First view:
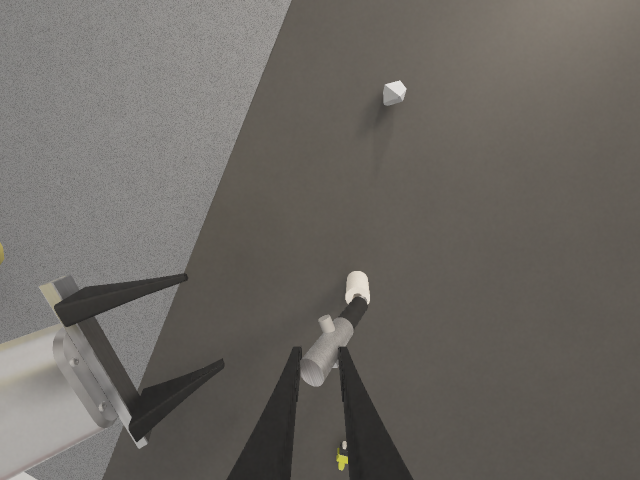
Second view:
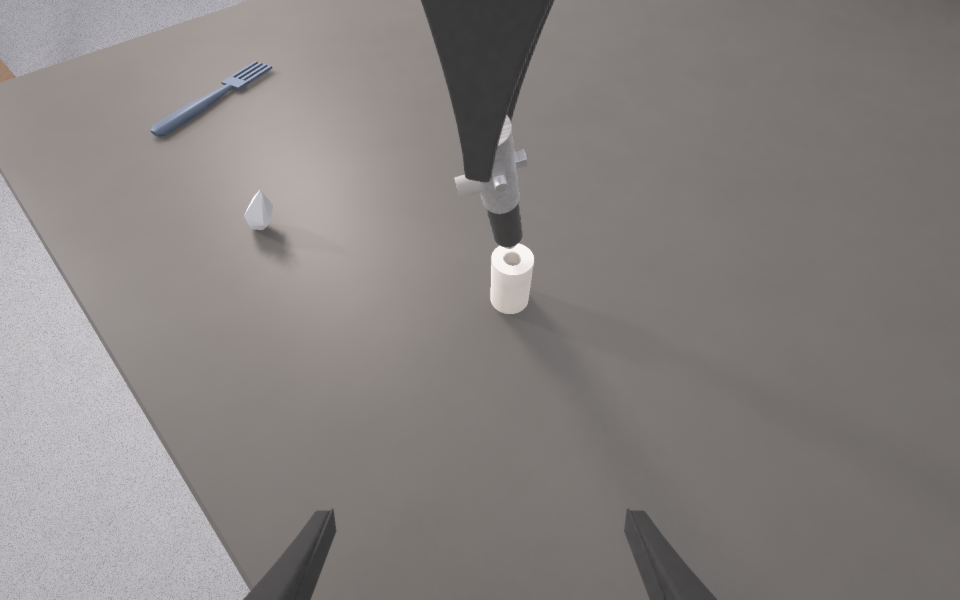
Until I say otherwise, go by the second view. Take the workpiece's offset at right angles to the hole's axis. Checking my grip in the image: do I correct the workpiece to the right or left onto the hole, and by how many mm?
Right, 2.0 mm
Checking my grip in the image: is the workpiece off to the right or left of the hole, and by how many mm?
Left, 2.0 mm
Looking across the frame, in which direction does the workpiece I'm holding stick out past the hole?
To the left.
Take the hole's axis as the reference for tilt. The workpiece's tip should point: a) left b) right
a
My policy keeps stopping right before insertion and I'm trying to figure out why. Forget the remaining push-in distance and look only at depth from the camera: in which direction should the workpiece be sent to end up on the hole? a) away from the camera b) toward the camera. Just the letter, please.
b
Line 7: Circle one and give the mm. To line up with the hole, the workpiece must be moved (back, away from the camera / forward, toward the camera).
Forward, toward the camera, 3.9 mm
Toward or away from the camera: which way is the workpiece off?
Away from the camera
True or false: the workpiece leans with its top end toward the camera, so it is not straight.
True
